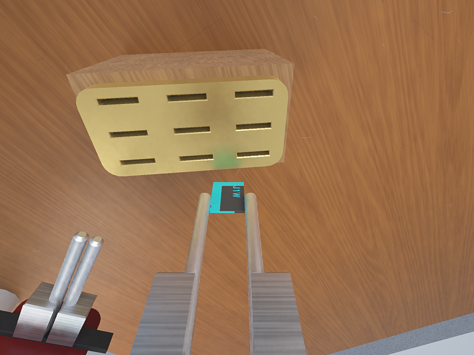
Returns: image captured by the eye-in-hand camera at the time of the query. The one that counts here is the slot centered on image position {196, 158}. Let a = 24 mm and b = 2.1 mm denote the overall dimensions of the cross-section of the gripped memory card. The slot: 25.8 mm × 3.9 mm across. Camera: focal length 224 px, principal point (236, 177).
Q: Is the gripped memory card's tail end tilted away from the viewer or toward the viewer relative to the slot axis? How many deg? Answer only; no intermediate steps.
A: Away, 2 deg
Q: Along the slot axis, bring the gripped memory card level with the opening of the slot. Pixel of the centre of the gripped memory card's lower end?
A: (227, 174)
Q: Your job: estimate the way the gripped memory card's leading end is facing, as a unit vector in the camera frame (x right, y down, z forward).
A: [0.00, -0.60, 0.80]
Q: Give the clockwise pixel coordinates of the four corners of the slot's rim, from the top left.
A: (179, 157), (212, 154), (213, 159), (180, 161)
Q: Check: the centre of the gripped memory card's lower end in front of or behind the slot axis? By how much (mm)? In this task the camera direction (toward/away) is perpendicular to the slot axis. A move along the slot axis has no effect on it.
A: Behind, 15.6 mm
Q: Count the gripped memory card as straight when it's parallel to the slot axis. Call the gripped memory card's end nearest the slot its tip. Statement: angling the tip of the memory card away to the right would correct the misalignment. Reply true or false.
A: false
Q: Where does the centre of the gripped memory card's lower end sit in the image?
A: (228, 182)
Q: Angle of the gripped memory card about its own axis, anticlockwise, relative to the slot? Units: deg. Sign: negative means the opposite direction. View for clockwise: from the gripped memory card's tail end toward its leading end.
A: -2
